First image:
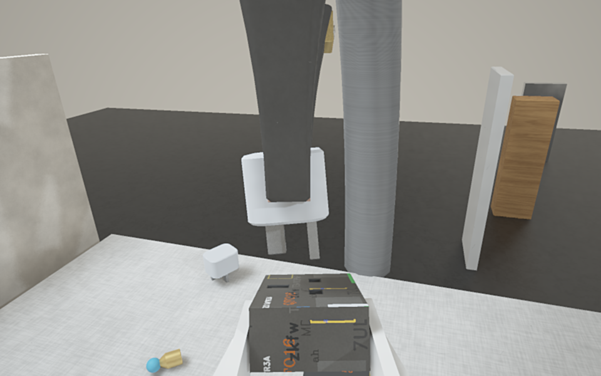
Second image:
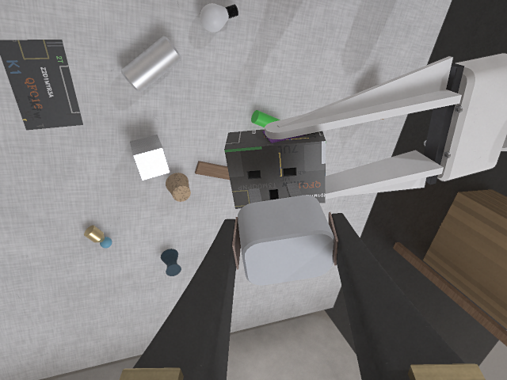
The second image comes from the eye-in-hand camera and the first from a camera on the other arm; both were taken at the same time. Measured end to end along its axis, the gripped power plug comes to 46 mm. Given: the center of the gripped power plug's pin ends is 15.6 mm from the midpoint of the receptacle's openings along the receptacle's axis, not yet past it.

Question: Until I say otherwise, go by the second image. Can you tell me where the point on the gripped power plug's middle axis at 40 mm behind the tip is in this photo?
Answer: [287, 251]
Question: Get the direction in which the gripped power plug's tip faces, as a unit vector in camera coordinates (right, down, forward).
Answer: [-0.12, -0.60, 0.79]
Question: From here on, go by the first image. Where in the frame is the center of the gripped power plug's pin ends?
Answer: [293, 251]
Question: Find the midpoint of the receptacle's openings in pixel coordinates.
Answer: [294, 286]
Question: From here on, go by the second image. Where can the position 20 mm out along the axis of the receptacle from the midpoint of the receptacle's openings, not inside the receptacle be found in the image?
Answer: [273, 205]
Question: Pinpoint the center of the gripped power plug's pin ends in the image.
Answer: [273, 200]
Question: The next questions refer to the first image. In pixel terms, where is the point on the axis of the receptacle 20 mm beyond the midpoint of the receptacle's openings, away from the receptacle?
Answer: [293, 242]
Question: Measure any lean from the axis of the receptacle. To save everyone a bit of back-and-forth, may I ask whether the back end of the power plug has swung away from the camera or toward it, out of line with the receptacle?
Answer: Toward
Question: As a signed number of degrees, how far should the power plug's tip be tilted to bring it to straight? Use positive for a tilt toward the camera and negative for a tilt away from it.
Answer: +8°
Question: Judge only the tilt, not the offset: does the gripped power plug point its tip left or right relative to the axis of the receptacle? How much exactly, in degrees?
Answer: right, 4°
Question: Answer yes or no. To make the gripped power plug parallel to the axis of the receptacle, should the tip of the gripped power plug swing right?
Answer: no
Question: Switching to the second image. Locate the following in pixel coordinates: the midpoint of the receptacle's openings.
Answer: [273, 186]
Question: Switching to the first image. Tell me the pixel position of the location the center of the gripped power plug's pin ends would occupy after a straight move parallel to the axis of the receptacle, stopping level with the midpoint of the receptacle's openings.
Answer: [294, 286]
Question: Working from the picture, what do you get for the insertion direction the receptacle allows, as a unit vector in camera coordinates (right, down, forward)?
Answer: [0.02, 1.00, -0.02]
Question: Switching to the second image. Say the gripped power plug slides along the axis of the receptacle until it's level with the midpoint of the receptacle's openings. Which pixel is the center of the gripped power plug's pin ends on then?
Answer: [273, 186]
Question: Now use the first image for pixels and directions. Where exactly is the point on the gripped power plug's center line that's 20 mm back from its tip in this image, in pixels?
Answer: [289, 209]
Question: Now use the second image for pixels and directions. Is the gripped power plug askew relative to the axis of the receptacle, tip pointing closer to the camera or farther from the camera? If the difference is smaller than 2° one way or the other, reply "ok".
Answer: closer
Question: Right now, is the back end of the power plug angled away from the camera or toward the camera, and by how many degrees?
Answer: Away from the camera, 3 degrees
